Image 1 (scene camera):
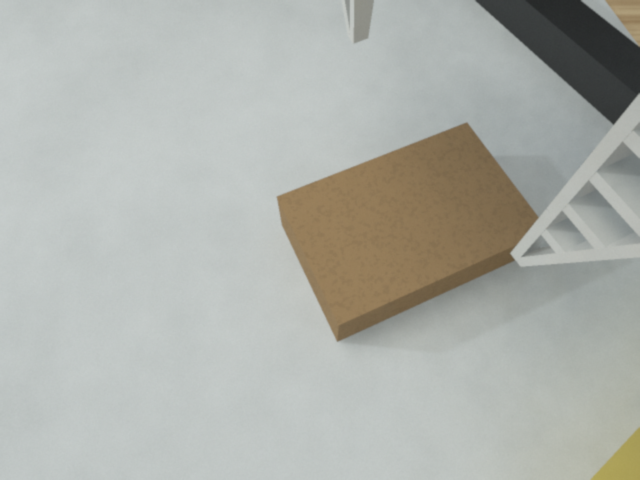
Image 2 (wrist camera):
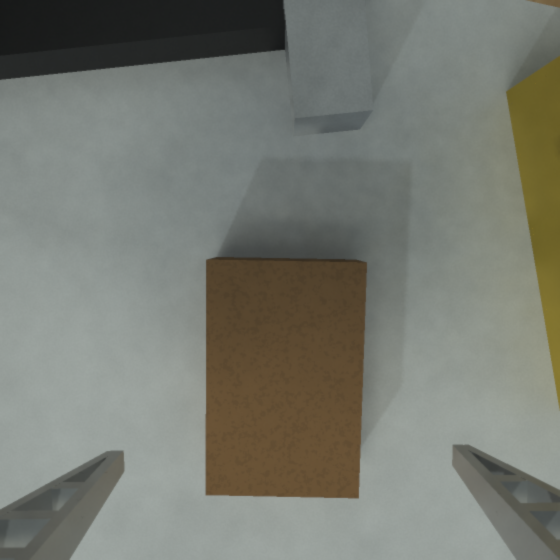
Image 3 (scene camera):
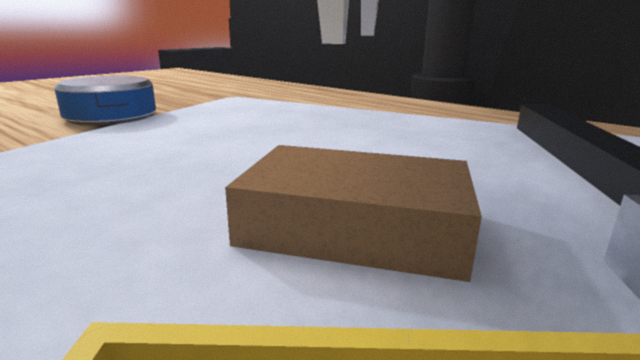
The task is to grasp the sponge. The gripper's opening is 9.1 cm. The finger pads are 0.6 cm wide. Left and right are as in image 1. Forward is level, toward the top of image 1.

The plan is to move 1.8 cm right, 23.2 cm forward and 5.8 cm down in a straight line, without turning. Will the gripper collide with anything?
No.
